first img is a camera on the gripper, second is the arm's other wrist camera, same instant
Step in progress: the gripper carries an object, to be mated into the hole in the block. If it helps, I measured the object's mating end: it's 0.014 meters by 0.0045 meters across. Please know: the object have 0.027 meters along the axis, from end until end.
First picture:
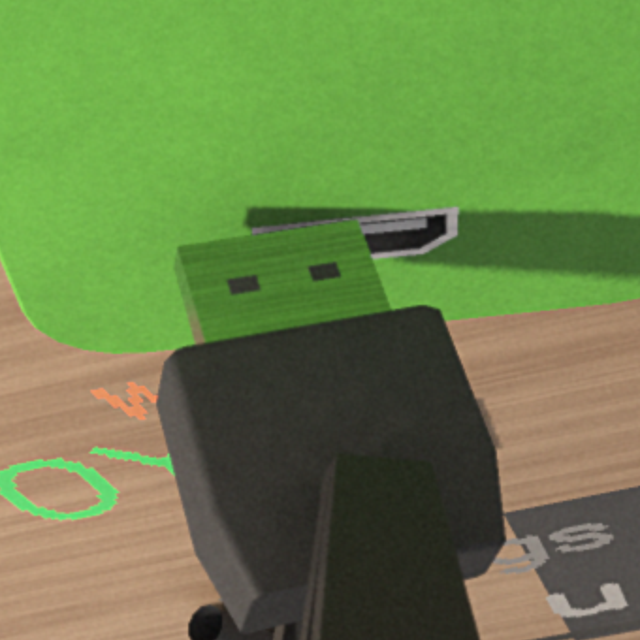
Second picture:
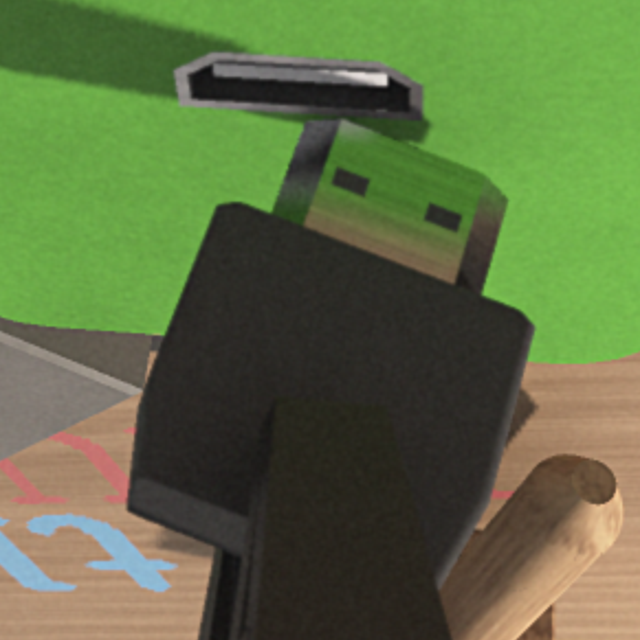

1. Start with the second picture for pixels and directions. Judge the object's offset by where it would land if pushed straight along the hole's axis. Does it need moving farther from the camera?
No.

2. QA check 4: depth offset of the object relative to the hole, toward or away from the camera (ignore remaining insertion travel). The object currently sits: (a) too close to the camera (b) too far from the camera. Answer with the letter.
b

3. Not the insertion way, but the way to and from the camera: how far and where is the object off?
3.8 mm too far from the camera

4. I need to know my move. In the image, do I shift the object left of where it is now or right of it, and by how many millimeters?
Left of it, 7.3 mm

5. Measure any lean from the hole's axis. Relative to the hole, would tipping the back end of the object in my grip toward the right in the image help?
Yes

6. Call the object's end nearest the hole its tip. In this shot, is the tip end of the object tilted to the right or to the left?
It's tilted to the right.

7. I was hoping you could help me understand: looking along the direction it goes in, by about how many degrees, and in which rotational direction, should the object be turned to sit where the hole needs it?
14° counterclockwise
